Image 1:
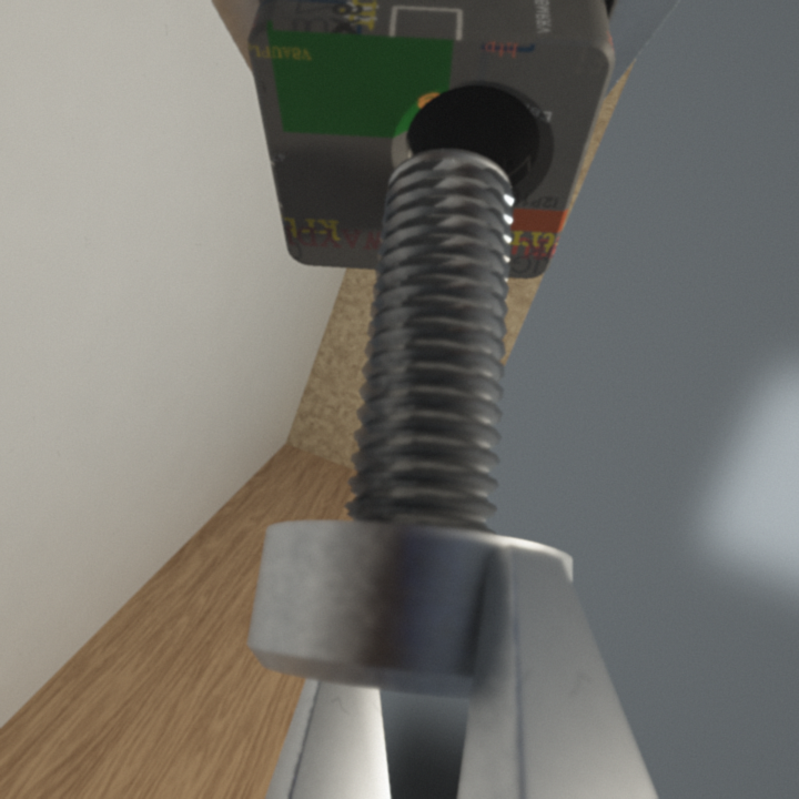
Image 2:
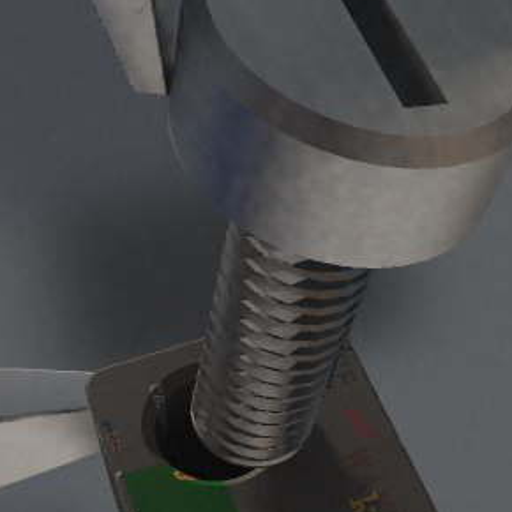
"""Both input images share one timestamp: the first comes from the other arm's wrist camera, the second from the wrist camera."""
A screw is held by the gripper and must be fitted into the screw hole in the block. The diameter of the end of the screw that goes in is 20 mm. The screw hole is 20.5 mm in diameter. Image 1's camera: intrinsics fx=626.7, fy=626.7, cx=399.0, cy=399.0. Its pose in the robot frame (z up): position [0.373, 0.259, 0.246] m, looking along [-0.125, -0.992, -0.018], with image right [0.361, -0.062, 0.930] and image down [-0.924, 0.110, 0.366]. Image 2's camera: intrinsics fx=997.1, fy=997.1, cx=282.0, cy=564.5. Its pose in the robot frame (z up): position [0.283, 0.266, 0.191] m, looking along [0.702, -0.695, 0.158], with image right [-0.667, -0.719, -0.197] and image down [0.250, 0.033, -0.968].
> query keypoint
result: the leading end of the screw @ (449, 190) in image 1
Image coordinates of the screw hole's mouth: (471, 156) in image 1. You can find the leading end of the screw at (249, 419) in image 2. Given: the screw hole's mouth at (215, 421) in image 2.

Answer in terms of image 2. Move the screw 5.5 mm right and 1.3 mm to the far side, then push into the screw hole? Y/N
No. That move goes the wrong way. Swing the screw's back end 11° left, pivoting on its tip. Shift the screw 5.5 mm left and 1.3 mm to the far side. Then guide it straight in.
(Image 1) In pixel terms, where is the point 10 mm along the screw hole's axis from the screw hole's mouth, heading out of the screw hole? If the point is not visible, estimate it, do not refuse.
(471, 202)
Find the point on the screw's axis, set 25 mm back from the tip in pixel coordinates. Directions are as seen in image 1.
(436, 333)
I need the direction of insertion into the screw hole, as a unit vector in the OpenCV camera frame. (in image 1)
[0.07, -0.86, 0.51]
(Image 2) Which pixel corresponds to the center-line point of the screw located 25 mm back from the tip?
(281, 316)
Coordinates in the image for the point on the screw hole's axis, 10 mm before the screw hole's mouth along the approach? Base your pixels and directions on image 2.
(213, 385)
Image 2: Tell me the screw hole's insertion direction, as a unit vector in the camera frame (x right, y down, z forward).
[-0.02, 0.42, 0.91]
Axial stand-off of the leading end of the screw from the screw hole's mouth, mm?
2.1 mm
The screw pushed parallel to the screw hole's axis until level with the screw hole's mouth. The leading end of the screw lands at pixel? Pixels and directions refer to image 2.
(249, 426)
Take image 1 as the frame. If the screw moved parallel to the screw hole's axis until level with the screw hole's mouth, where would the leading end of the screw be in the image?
(449, 181)
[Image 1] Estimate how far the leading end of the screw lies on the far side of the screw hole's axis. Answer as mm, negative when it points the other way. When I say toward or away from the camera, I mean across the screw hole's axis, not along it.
4.6
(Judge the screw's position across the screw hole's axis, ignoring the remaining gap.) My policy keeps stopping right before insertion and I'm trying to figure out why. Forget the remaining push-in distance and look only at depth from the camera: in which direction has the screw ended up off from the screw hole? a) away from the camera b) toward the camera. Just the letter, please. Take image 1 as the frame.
a
